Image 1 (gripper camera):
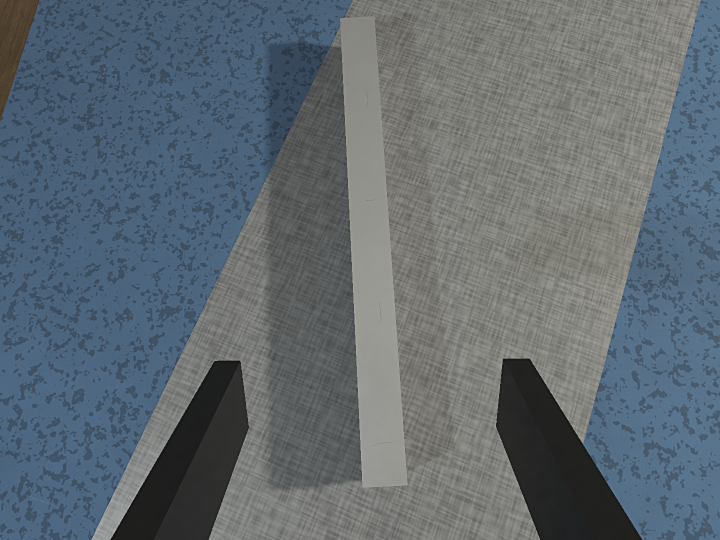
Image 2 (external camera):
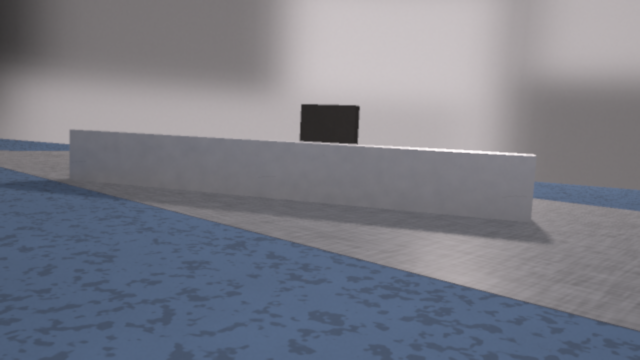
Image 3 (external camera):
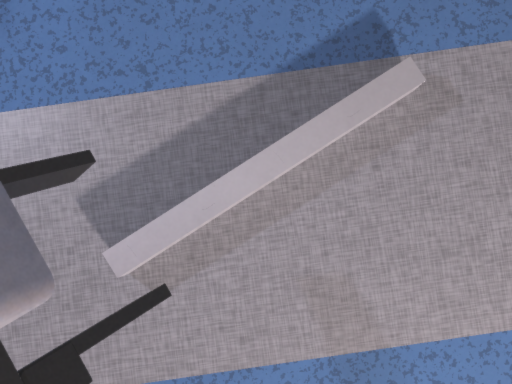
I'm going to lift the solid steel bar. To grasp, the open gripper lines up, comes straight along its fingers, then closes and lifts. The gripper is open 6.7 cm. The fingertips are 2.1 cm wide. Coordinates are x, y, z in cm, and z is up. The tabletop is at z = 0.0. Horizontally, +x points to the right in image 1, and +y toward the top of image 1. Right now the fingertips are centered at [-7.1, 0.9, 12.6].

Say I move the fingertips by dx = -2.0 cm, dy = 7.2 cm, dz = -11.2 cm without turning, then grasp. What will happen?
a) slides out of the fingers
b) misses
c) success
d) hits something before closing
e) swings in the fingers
c
